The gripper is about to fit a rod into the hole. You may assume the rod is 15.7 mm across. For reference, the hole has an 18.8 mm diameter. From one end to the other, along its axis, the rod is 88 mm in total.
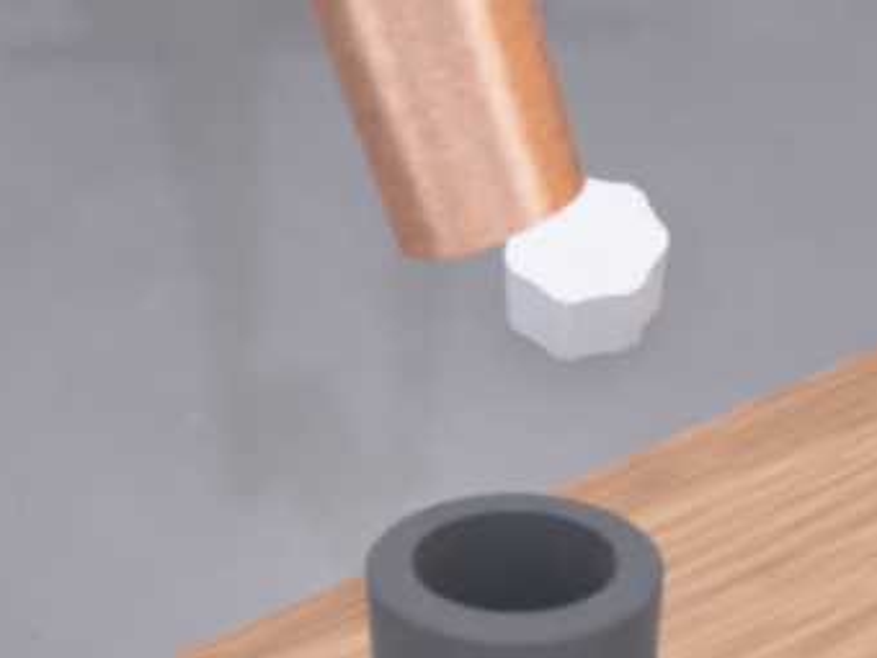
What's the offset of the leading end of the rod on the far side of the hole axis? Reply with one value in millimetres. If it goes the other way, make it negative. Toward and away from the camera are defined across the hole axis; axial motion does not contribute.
2.6
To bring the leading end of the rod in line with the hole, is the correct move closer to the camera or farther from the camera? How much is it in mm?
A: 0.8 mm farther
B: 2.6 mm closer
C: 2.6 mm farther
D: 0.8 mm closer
B
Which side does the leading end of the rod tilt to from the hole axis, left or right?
right
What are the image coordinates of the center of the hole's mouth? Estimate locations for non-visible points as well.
(514, 559)
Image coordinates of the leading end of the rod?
(491, 213)
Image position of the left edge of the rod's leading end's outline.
(399, 245)
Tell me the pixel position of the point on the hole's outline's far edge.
(514, 510)
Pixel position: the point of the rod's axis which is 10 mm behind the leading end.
(449, 81)
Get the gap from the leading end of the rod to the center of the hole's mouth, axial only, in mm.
29.4 mm
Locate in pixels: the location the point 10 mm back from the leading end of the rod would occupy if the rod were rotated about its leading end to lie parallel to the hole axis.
(491, 73)
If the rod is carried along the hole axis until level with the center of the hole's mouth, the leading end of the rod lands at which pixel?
(492, 545)
